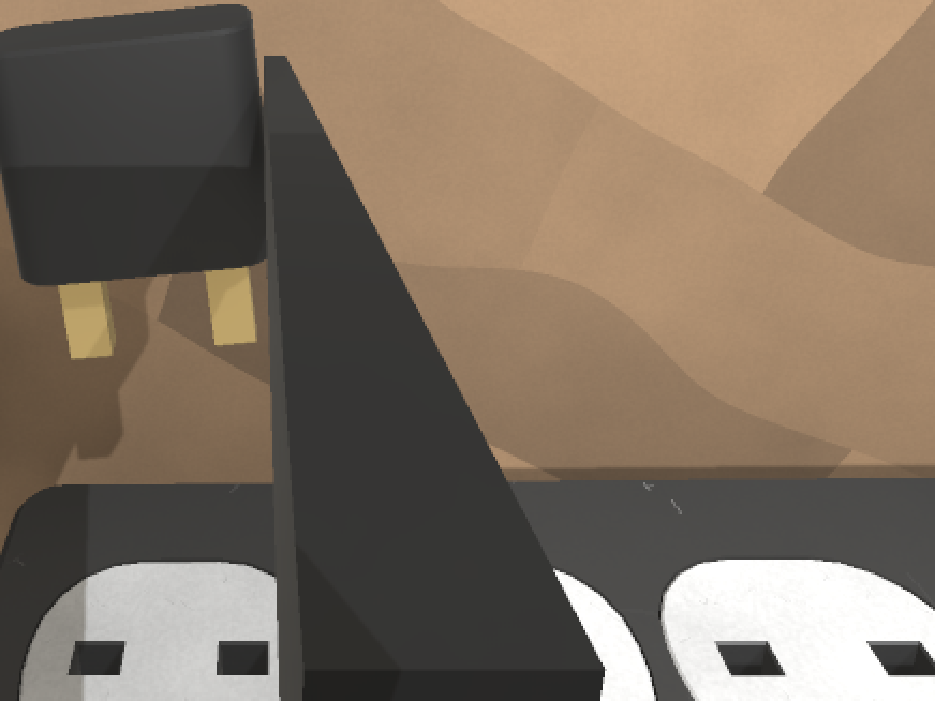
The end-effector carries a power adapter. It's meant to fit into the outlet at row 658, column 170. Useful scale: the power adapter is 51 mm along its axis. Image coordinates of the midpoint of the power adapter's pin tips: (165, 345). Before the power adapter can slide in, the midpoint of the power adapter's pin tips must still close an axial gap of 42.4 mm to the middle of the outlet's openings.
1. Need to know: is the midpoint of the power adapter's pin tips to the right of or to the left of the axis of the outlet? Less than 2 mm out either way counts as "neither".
Right
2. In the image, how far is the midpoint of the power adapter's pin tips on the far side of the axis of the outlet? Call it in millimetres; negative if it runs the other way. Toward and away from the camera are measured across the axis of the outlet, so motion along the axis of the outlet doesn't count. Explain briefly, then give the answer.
Tip at (165, 345), outlet at (170, 658)
Gap along the axis ≈ 42.4 mm
Pushed straight in, it lands at (182, 561)
Its miss has a component of 93.5 px further from the camera
Scale that way ≈ 5.5 px/mm
Offset = 93.5 / 5.5 = 17.0 mm
Answer: 17.0
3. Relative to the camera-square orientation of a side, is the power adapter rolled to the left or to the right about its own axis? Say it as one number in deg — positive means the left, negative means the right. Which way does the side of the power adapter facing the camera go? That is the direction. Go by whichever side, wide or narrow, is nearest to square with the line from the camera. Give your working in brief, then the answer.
Across its tip, its midline runs from (74, 354) to (256, 336)
Square to the camera, that would run from (72, 363) to (255, 328)
So it's rolled about 10° to the left
Answer: 10
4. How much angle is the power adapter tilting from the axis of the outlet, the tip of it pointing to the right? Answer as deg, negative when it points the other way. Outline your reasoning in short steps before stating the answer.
Tip at (165, 345)
50 mm back along its center line: (118, 33)
If it were straight, that would be at (140, 35)
The difference has a component of 22.0 px to the left
At about 7.24 px/mm, that's 22.0 / 7.24 = 3.0 mm
Its back end leans asin(3.0 / 50) = 3° that way, so its tip points to the right
Answer: 3
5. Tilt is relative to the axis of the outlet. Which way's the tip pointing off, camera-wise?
Toward the camera.
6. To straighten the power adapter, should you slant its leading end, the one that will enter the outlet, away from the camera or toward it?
away
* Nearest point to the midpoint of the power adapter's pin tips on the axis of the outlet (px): (149, 423)
